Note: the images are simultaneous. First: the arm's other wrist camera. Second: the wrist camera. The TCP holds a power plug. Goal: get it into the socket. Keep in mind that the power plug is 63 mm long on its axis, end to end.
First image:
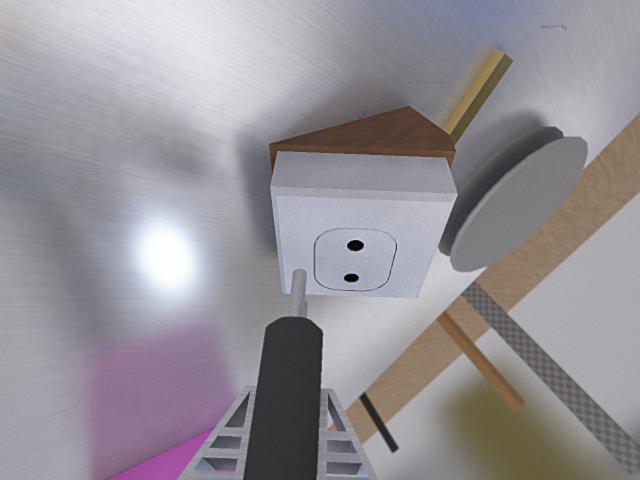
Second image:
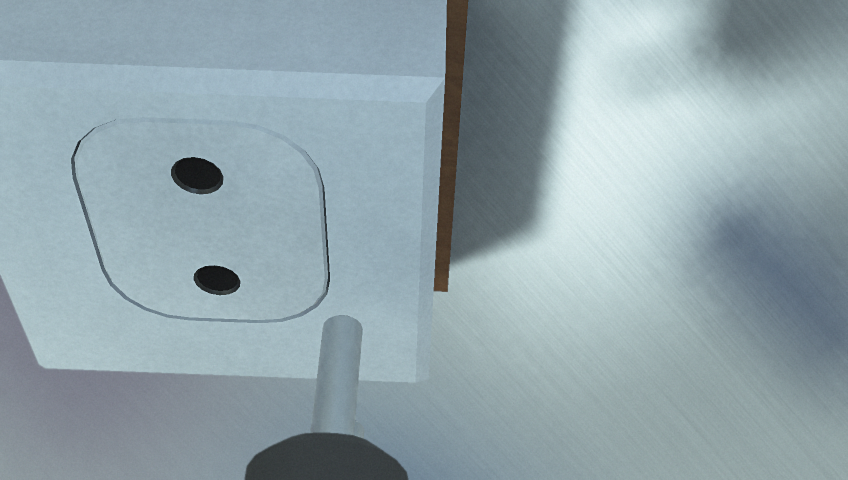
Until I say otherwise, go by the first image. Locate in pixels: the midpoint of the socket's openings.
x=353, y=262
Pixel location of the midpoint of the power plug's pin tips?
x=301, y=287
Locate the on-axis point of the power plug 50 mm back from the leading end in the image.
x=284, y=464
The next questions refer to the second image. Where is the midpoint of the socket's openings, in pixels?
x=207, y=231
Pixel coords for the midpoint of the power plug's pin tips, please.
x=345, y=378
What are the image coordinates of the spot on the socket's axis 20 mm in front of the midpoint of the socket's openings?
x=177, y=365
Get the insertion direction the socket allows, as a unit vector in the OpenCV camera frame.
[0.03, -0.74, 0.67]
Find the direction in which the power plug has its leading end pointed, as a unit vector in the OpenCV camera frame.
[0.02, -0.70, 0.71]
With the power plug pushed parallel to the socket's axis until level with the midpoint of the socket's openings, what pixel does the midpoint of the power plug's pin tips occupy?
x=355, y=269
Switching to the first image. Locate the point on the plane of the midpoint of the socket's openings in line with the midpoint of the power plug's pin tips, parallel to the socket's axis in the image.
x=304, y=249
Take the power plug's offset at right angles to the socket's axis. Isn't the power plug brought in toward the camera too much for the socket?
Yes
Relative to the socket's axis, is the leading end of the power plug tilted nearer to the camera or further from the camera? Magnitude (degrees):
Nearer, 4°
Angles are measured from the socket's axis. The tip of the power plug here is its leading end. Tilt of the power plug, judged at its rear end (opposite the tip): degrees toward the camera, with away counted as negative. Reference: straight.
-4°
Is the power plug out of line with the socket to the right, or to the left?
left
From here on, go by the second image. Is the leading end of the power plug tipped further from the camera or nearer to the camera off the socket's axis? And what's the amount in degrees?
Further, 4°
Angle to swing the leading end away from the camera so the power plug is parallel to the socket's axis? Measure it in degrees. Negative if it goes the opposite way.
-4
